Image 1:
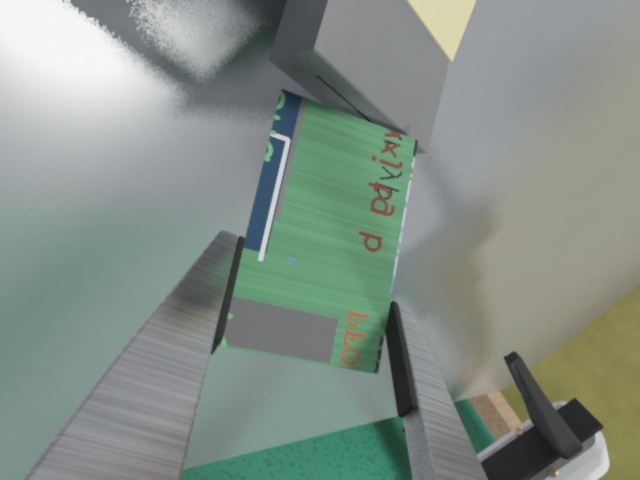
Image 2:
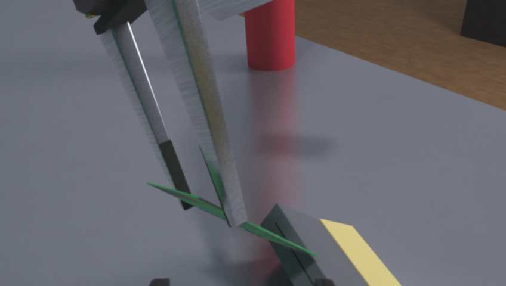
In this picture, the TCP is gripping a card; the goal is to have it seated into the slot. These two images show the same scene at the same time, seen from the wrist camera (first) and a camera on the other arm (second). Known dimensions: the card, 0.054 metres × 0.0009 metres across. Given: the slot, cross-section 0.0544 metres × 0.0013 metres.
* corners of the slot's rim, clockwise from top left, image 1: (317, 77), (319, 76), (400, 146), (398, 146)
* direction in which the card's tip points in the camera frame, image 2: [0.70, 0.44, 0.56]

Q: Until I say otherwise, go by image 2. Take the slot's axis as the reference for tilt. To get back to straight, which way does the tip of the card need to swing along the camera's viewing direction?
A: Toward the camera

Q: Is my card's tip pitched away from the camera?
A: Yes.
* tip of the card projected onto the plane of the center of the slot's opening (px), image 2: (289, 246)
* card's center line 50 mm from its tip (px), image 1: (325, 251)
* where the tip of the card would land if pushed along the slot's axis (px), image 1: (354, 108)
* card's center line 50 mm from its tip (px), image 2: (224, 215)
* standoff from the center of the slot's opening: 0.0028 m
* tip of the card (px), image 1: (353, 116)

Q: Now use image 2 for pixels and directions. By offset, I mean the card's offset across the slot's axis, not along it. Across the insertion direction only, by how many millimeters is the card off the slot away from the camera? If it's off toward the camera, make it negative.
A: +4.7 mm

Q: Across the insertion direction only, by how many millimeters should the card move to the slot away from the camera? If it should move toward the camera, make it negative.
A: -4.7 mm
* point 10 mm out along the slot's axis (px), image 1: (356, 141)
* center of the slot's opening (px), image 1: (363, 115)

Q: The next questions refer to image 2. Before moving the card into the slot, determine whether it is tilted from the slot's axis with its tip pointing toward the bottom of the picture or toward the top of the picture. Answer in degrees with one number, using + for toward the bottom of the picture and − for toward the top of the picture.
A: 4

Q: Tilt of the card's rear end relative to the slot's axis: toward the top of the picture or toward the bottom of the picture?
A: up

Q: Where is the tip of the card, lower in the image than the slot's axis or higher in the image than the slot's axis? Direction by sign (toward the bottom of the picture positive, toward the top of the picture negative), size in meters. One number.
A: -0.0023

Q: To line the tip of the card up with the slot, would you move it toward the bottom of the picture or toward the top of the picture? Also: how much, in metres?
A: down, 0.0023 m

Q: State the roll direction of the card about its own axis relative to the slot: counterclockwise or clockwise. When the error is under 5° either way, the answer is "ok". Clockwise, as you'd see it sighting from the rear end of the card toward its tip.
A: counterclockwise
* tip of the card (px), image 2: (285, 245)
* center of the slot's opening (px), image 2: (293, 251)
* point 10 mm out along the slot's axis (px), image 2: (281, 247)

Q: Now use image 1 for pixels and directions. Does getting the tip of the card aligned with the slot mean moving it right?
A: yes

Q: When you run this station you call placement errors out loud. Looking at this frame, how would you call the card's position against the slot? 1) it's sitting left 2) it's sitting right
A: 1

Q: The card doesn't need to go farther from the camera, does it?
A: Yes, it does.
